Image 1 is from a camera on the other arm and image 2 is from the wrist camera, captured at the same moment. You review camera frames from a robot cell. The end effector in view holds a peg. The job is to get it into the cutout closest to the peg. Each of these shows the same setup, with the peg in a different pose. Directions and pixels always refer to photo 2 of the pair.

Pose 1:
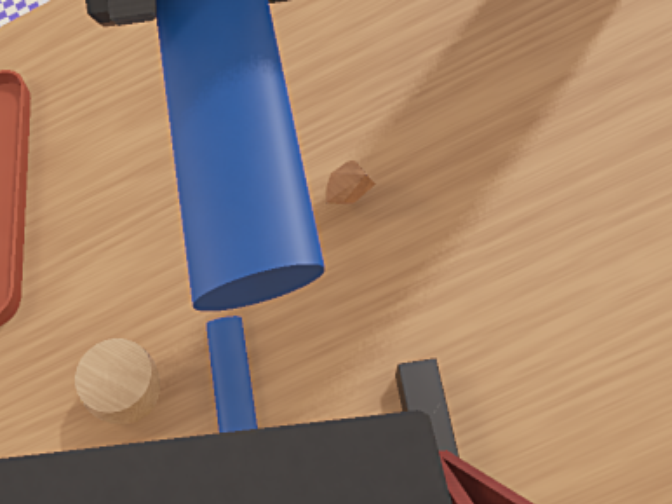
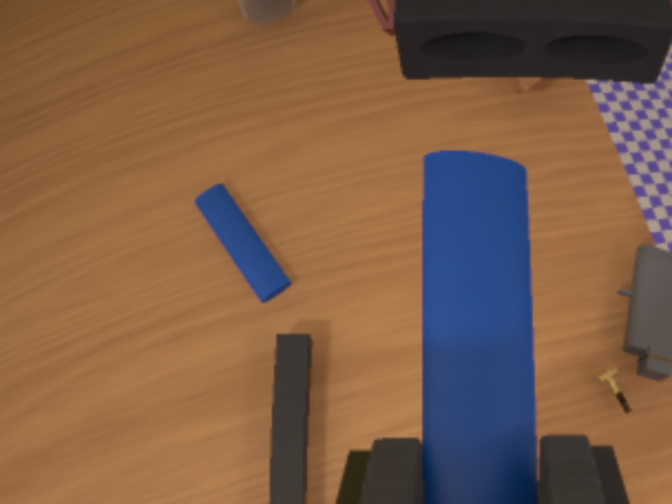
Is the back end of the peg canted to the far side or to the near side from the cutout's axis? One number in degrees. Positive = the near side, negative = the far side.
0
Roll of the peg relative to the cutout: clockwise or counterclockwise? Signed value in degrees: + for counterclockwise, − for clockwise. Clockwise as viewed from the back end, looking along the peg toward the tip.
-19
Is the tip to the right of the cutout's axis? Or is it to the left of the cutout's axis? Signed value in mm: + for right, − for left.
0
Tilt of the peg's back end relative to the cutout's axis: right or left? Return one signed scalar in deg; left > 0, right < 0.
0
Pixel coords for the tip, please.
[476, 163]
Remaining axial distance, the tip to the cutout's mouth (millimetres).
28 mm

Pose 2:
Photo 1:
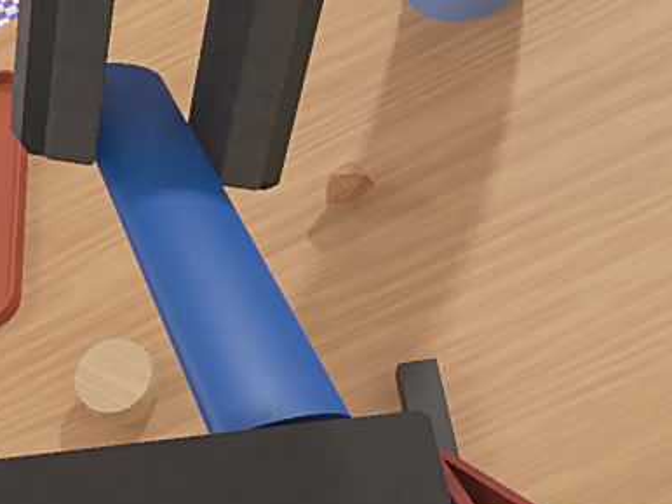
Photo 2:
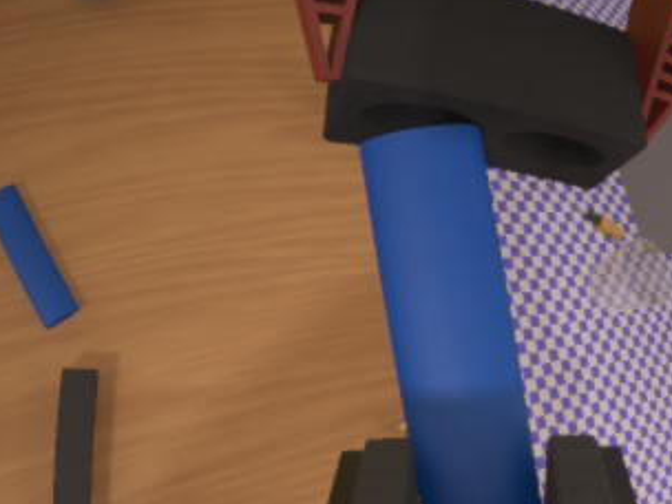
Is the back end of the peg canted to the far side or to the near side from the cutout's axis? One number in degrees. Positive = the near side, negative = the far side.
-14
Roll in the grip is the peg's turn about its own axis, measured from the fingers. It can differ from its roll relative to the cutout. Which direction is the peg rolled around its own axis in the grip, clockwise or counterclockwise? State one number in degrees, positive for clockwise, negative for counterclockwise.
6
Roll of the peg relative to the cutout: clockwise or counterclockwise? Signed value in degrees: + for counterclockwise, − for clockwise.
18
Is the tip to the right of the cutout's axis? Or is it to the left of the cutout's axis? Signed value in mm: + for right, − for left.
-1
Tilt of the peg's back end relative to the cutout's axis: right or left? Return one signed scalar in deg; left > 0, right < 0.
-10
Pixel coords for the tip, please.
[419, 136]
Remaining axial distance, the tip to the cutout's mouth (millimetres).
2 mm

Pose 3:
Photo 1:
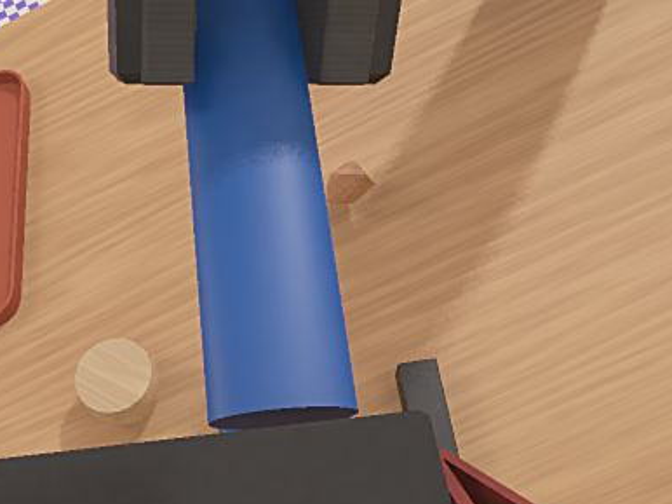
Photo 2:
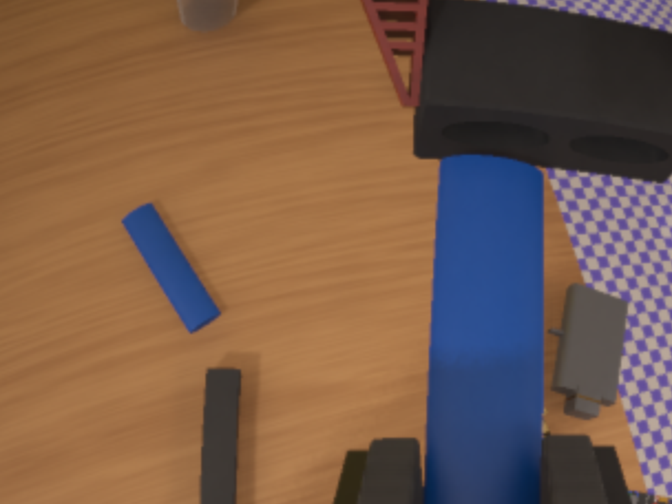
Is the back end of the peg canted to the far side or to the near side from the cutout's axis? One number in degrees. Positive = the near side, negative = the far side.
2
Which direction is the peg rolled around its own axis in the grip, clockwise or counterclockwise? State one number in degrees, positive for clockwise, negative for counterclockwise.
12
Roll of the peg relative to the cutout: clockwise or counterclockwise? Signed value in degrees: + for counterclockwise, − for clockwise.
-2
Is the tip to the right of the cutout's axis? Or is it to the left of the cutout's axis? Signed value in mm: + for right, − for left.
-1
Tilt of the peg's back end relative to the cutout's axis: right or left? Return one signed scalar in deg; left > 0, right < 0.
2
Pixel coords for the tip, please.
[492, 168]
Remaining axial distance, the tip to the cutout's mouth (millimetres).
6 mm

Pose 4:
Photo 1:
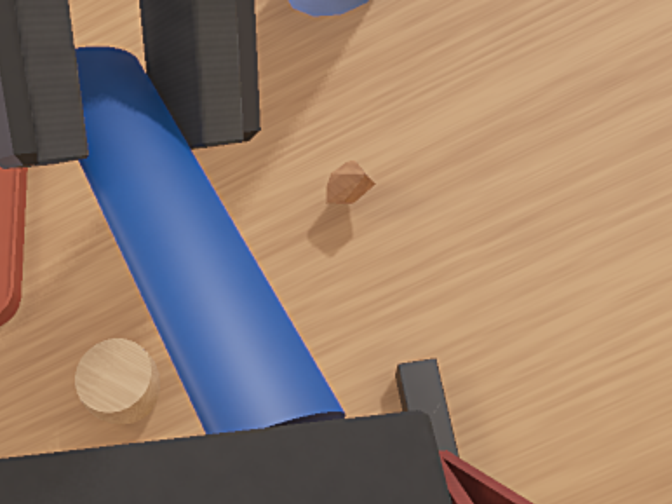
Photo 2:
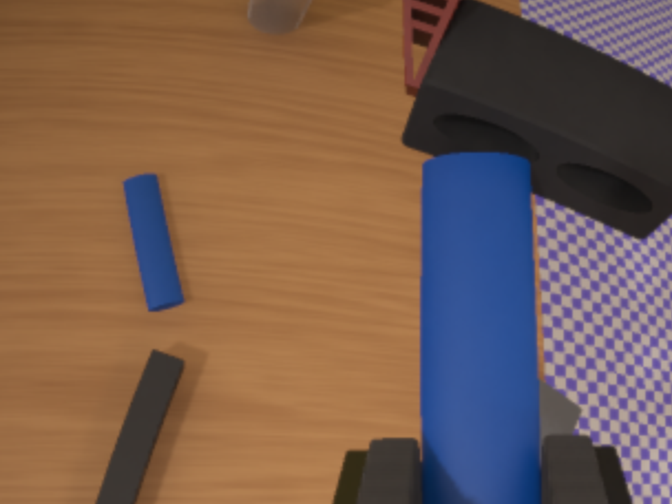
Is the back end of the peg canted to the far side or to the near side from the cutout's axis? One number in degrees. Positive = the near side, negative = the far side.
-7
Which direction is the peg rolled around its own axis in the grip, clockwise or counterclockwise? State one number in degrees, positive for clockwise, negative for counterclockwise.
0
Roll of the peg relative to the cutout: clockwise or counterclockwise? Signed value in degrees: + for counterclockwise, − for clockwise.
17
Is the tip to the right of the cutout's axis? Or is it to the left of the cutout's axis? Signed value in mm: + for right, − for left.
0
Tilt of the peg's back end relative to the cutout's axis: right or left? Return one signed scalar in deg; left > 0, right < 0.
-16
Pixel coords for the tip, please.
[476, 163]
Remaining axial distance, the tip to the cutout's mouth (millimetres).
3 mm
